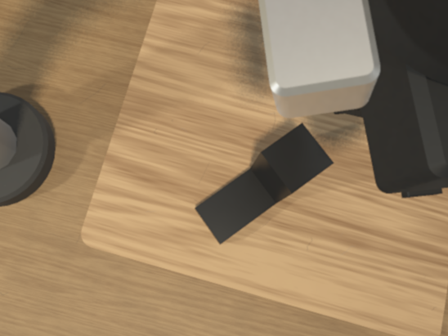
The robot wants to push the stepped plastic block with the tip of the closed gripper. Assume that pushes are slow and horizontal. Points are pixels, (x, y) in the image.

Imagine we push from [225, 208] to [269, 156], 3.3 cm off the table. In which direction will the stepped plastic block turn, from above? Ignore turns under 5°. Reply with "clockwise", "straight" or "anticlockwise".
clockwise
